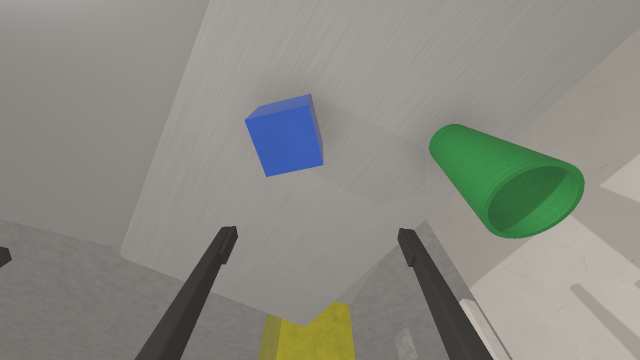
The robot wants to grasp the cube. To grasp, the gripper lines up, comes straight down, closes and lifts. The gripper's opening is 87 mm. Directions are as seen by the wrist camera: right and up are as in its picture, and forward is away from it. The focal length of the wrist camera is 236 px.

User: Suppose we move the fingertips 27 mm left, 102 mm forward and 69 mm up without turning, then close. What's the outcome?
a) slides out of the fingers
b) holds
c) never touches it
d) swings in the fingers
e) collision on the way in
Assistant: b

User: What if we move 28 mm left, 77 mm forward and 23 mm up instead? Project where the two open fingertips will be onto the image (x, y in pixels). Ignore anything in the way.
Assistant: [235, 185] and [336, 186]

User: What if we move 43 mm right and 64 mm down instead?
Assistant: [317, 349] and [478, 351]

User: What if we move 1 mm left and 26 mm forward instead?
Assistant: [249, 222] and [382, 224]

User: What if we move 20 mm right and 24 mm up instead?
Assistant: [273, 186] and [434, 188]
